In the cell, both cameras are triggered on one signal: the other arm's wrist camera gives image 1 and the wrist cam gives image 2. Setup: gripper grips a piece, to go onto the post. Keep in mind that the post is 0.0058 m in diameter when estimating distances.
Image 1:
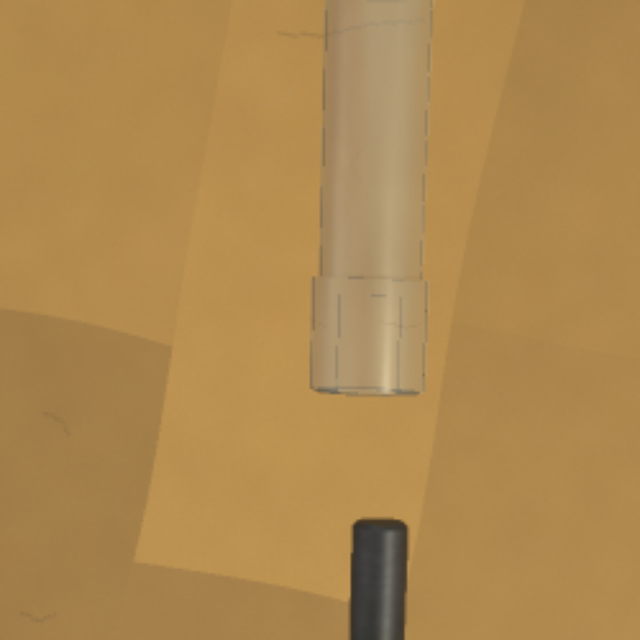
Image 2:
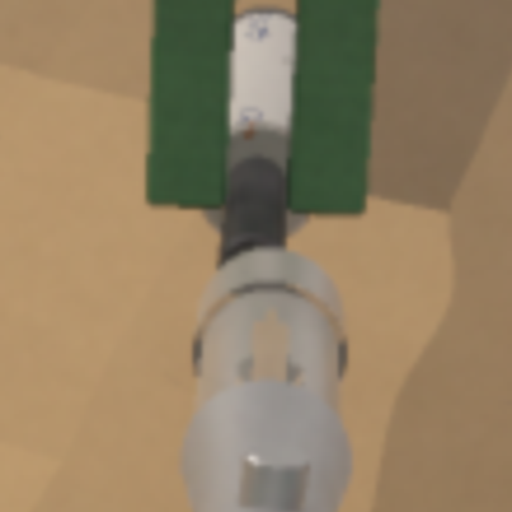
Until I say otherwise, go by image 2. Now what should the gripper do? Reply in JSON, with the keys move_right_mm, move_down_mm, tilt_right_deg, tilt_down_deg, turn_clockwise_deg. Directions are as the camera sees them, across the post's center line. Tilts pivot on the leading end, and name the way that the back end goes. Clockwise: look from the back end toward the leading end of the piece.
{"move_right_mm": -1.8, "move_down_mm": -1.0, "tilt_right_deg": 0, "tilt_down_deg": 0, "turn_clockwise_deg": 0}
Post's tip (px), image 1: (380, 521)
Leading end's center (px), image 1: (367, 391)
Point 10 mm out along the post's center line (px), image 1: (384, 423)
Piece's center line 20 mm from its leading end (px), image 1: (373, 182)
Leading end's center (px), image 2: (271, 318)
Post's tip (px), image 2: (251, 268)
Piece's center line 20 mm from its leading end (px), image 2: (268, 389)
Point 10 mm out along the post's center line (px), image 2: (249, 297)
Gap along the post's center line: 13.0 mm
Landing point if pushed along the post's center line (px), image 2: (272, 279)
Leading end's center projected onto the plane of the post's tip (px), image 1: (363, 519)

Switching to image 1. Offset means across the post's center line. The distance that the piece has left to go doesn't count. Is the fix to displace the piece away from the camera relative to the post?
No

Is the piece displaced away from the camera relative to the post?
Yes

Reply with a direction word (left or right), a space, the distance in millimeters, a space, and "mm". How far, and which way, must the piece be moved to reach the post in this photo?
right 1.8 mm

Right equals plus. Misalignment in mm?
-1.8 mm
